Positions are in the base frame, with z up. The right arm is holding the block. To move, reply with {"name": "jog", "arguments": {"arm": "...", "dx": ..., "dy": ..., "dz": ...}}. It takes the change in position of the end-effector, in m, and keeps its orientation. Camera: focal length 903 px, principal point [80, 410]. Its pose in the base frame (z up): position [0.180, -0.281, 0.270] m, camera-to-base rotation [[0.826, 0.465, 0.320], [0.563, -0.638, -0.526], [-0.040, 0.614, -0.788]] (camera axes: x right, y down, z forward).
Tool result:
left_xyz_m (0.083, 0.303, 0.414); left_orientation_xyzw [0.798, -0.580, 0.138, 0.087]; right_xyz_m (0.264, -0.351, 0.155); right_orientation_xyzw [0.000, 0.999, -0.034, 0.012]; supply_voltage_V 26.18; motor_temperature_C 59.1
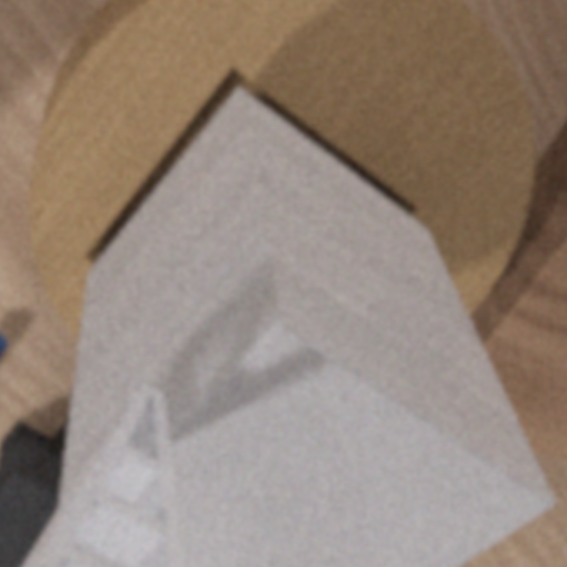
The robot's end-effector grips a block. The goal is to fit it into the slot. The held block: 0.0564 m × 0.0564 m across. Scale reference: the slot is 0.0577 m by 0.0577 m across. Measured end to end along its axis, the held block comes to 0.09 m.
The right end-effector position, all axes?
(0.264, -0.351, 0.155)
